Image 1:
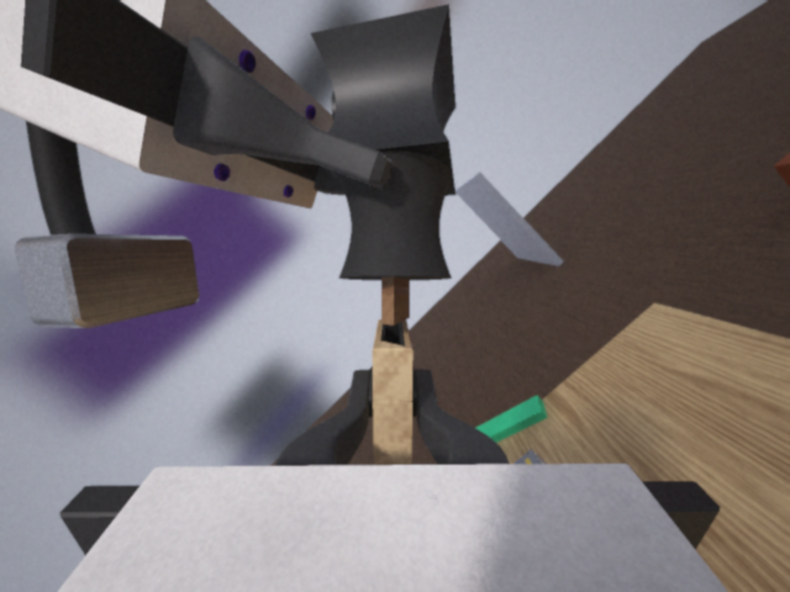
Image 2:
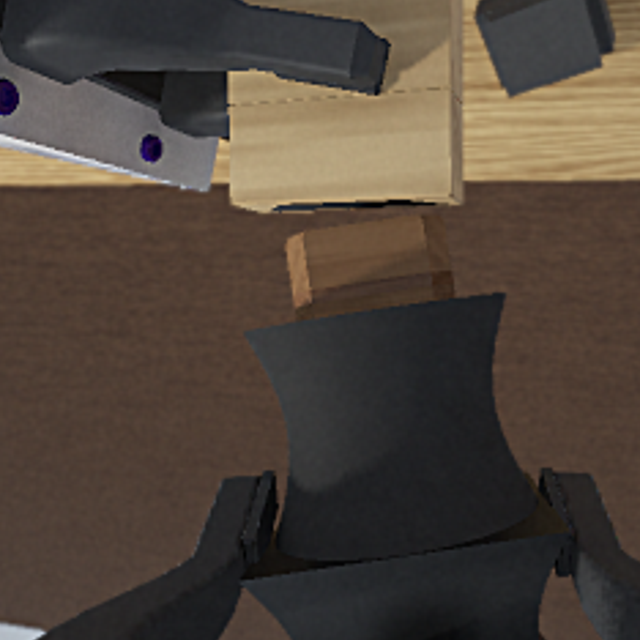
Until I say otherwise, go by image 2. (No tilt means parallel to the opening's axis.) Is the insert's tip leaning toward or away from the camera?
It's leaning away from the camera.

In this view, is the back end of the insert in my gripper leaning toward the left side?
No

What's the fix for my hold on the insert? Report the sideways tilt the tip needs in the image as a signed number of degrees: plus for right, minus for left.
8°

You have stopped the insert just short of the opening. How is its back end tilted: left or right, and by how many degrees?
Right, 8°

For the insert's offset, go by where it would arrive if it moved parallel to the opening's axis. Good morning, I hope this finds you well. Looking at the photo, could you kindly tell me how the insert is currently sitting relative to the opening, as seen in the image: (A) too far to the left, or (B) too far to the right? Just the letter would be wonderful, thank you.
B

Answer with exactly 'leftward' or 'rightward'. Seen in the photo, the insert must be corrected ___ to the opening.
leftward

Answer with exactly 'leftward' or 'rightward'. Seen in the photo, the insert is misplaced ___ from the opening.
rightward
